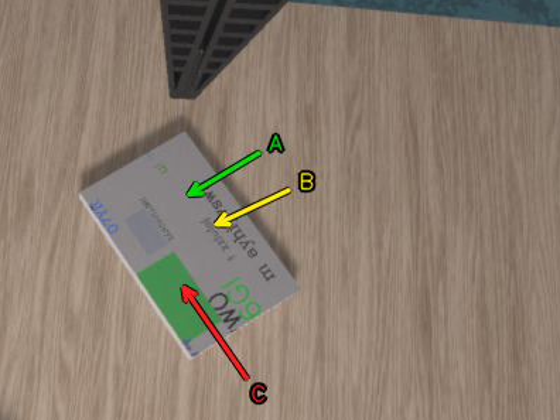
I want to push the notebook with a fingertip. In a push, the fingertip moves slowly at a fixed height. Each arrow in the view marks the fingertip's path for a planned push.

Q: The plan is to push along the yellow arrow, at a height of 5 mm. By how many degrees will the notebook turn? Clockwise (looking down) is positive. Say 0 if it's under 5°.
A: 0
